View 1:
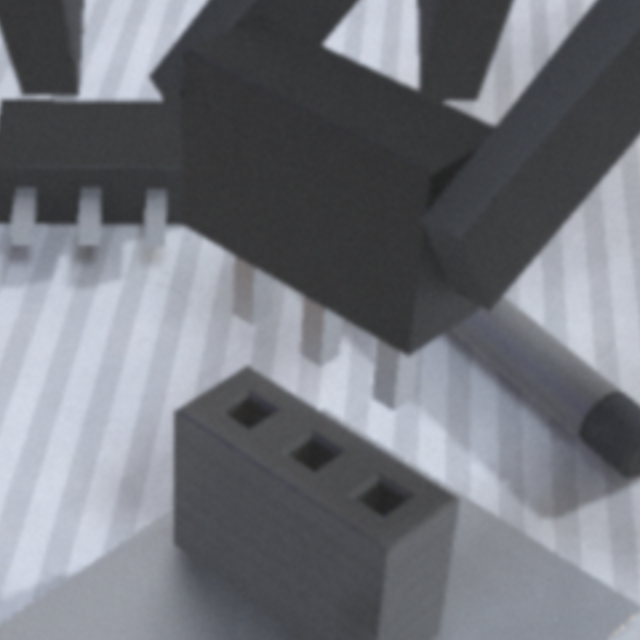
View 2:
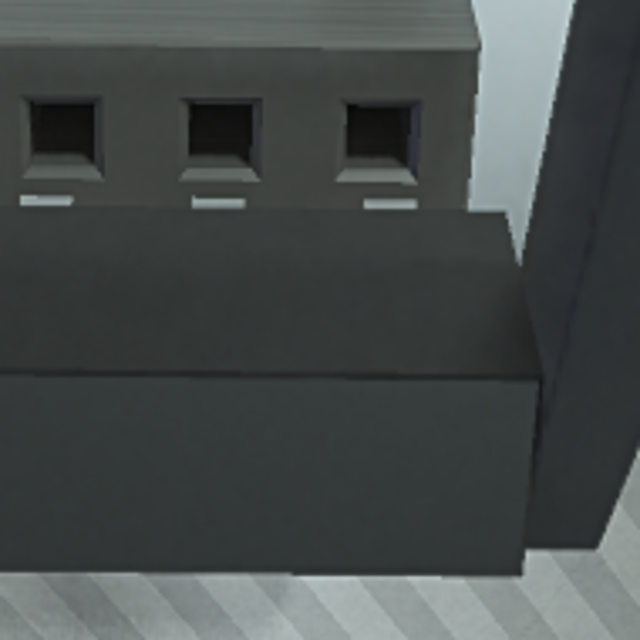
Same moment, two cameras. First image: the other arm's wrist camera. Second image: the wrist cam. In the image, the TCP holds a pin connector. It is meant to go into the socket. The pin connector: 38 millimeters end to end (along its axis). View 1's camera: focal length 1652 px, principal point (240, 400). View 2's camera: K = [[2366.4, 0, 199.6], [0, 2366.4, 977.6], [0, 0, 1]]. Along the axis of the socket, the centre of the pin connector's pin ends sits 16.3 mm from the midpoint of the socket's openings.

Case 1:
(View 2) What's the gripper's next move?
It's lined up and straight, so push it straight in.
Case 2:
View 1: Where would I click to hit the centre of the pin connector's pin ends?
(319, 354)
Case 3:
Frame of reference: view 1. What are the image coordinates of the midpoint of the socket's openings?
(313, 451)
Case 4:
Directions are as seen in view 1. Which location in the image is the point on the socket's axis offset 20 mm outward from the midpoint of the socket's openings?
(321, 331)
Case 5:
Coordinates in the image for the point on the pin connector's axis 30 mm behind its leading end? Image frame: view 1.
(334, 150)
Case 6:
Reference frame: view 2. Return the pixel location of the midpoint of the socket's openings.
(219, 139)
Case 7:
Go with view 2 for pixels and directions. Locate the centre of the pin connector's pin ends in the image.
(217, 223)
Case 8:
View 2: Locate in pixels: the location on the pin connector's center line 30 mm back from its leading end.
(215, 414)
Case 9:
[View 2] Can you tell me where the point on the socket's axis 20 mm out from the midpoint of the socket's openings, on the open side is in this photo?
(218, 244)
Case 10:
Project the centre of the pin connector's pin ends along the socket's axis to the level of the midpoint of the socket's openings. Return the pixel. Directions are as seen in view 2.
(218, 139)
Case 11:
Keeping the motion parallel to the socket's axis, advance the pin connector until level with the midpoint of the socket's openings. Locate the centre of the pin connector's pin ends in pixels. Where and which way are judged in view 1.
(312, 450)
